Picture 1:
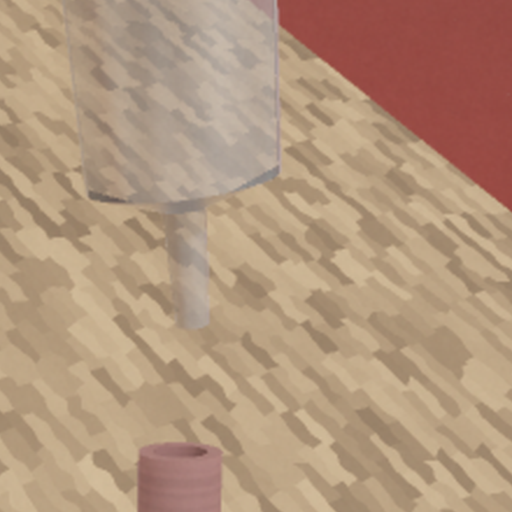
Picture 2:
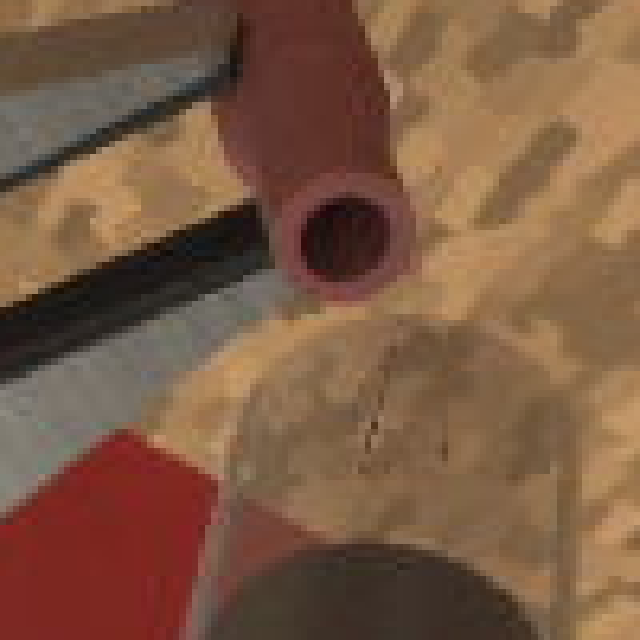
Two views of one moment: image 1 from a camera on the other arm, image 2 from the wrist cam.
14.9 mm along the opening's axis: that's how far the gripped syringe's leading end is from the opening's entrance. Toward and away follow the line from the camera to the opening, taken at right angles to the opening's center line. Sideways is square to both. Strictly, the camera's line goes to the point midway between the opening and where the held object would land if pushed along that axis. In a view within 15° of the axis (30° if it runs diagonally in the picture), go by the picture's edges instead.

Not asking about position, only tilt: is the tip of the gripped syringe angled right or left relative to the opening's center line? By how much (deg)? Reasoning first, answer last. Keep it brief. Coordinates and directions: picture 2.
Tip at [421, 341]
30 mm back along its center line: [385, 596]
If it were straight, that would be at [514, 599]
The difference has a component of 120.5 px left
At about 18.02 px/mm, that's 120.5 / 18.02 = 6.7 mm
Its tail end leans asin(6.7 / 30) = 13° that way, so its tip points right
Answer: Right, 13 deg

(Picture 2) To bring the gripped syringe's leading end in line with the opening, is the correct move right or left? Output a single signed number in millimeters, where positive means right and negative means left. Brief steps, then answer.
Tip at [421, 341], opening at [344, 239]
Gap along the axis ≈ 14.9 mm
Pushed straight in, it lands at [384, 238]
Its miss has a component of 37.6 px right
Scale that way ≈ 14.63 px/mm
Offset = 37.6 / 14.63 = 2.6 mm
Answer: -2.6
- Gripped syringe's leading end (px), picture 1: [192, 323]
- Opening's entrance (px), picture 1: [180, 451]
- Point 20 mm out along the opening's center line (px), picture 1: [183, 280]
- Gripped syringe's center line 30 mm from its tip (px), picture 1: [171, 42]
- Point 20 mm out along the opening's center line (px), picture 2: [392, 381]
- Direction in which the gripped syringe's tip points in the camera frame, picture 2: [0.21, -0.63, 0.75]
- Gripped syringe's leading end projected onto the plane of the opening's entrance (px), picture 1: [189, 446]
